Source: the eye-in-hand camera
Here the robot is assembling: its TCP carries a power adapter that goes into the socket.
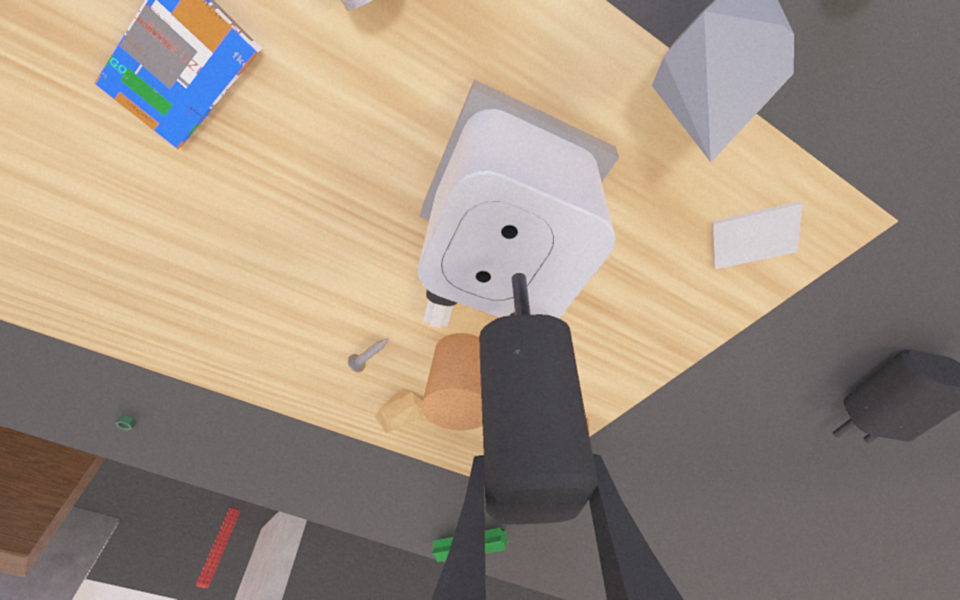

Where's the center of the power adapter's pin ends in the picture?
(517, 296)
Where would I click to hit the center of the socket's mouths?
(495, 255)
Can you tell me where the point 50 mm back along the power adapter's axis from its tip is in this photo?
(533, 457)
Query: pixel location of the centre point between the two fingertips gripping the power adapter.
(535, 465)
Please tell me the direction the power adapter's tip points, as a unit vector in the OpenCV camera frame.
[-0.04, -0.80, 0.61]
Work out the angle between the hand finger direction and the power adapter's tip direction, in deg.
18°
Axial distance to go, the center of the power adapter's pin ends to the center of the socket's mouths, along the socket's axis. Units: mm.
8 mm
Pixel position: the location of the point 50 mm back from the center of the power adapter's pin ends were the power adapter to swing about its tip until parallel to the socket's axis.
(517, 441)
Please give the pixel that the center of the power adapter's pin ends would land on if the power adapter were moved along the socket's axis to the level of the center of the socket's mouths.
(517, 279)
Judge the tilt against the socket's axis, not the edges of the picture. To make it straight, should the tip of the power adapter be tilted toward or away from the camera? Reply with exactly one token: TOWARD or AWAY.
AWAY
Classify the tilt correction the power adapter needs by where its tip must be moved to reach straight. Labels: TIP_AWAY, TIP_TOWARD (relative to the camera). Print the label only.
TIP_AWAY
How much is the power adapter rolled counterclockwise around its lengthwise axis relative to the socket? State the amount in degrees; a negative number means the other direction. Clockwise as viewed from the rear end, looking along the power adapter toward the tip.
+24
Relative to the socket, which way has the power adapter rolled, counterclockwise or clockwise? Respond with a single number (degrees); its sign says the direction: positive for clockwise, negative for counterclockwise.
-24
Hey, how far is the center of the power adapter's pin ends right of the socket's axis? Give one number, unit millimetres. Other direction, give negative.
+7
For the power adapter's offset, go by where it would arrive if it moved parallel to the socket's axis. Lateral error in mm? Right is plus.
7 mm
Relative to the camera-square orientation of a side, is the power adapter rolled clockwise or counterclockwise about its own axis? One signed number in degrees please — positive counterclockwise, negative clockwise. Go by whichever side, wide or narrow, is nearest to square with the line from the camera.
-6
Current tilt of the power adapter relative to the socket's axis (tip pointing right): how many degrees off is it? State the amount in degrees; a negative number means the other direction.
-5
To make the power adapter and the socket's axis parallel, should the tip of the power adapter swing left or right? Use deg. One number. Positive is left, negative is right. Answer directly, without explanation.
-5
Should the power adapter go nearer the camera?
Yes
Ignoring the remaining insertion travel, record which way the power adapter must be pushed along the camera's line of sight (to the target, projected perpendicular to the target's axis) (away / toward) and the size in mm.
Toward, 10 mm
